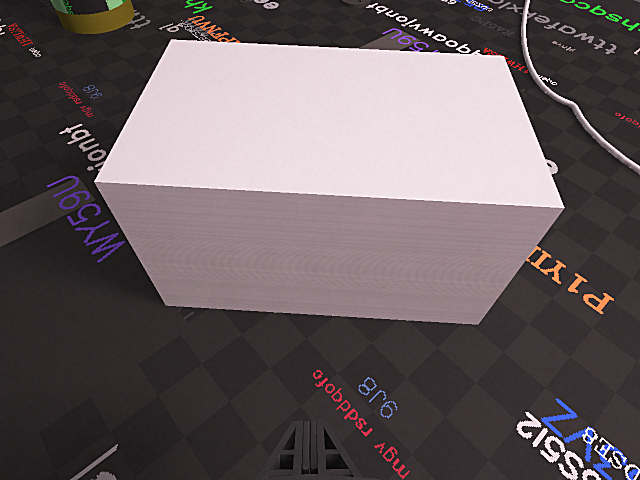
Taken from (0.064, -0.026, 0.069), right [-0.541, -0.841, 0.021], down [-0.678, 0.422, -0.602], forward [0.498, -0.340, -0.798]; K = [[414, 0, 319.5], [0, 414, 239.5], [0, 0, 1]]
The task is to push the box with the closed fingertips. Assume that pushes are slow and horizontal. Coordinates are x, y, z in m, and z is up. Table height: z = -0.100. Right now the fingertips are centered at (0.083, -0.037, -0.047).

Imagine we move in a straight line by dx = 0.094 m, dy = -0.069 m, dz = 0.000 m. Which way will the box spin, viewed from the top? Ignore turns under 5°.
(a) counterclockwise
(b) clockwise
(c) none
c

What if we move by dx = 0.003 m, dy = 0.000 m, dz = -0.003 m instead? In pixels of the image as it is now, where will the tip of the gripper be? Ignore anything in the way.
(304, 437)

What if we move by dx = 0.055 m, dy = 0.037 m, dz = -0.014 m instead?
(120, 361)

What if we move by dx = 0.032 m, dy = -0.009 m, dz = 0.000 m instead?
(277, 329)

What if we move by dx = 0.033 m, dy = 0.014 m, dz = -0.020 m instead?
(219, 385)

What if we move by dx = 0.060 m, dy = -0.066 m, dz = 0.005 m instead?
(375, 188)

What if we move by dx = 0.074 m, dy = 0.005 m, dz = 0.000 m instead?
(183, 253)

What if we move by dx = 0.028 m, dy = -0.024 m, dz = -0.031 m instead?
(325, 354)

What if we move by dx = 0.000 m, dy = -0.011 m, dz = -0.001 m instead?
(345, 419)
